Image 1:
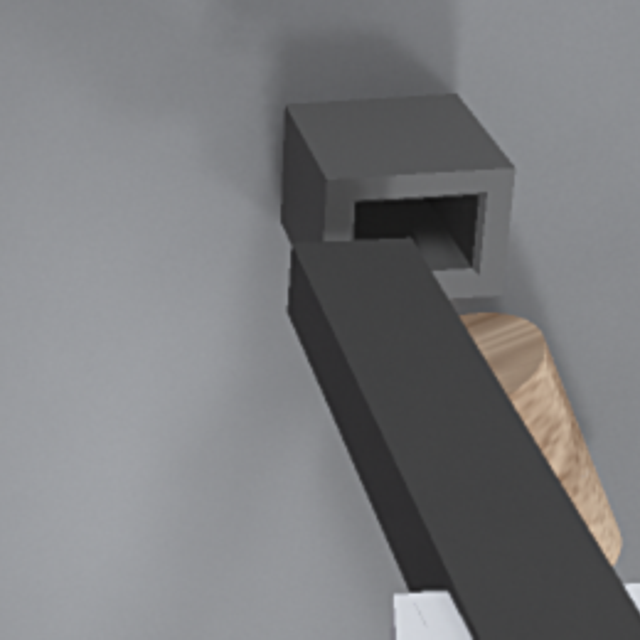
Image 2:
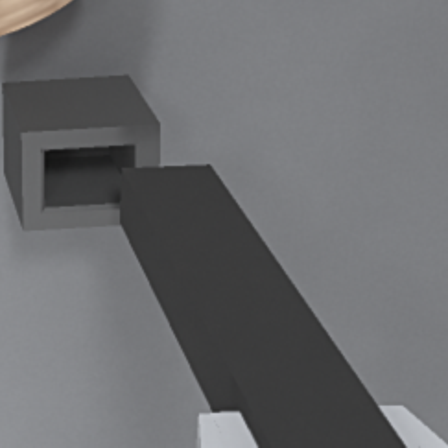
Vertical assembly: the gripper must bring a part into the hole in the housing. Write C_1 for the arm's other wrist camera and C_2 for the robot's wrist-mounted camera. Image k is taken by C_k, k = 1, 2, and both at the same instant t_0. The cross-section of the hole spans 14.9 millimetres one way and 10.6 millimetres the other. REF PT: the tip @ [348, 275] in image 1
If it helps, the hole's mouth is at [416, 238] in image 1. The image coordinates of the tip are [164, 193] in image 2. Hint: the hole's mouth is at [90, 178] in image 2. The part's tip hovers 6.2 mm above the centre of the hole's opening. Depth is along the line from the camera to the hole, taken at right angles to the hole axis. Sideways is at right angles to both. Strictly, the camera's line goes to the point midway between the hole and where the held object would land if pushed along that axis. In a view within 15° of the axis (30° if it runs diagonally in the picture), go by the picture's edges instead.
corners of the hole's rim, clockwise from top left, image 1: [356, 204], [481, 197], [474, 271], [352, 279]
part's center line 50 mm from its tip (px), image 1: [530, 625]
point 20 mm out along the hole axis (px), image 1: [481, 344]
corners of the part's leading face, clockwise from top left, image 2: [121, 168], [210, 164], [207, 218], [119, 222]
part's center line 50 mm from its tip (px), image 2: [302, 429]
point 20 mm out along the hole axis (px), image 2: [125, 250]
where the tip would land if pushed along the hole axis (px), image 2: [152, 173]
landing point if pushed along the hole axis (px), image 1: [332, 245]

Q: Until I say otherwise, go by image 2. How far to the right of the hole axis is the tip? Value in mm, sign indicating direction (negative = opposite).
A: 9.2

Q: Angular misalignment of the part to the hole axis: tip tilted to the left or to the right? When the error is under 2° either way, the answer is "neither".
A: neither
